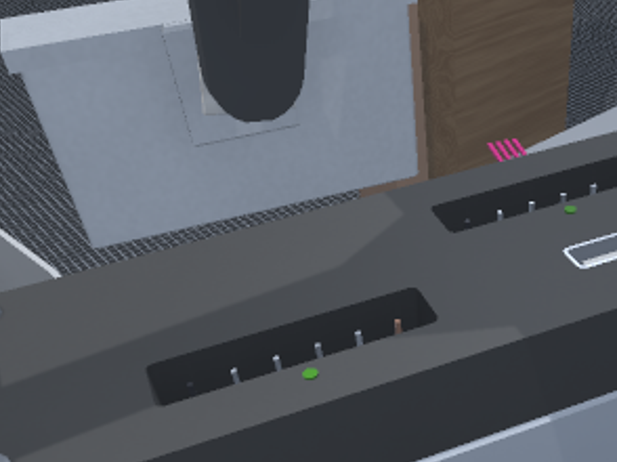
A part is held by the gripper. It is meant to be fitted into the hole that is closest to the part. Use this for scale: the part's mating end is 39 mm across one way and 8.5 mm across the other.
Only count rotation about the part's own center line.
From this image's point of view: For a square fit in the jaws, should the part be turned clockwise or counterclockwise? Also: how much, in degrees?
7° counterclockwise
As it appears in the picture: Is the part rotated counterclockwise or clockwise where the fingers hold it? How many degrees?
7° clockwise
